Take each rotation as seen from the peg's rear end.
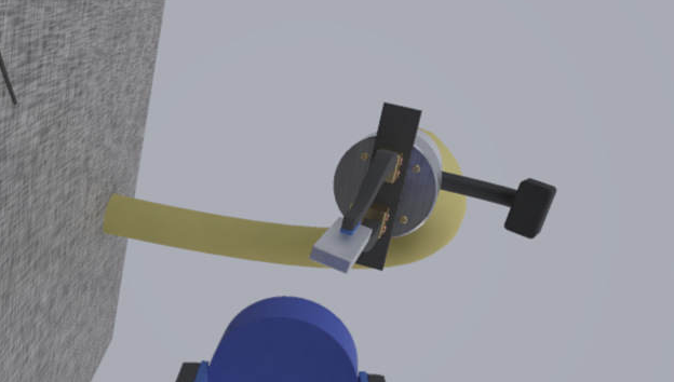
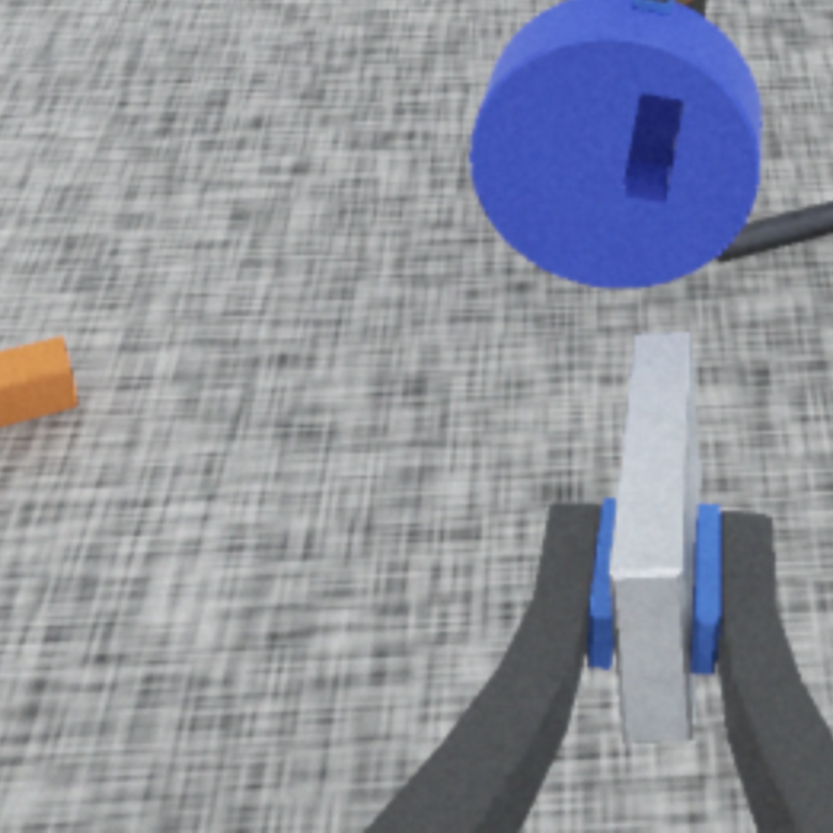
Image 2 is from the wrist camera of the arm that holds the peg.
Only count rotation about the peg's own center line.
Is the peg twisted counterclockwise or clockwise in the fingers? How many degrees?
counterclockwise, 7°
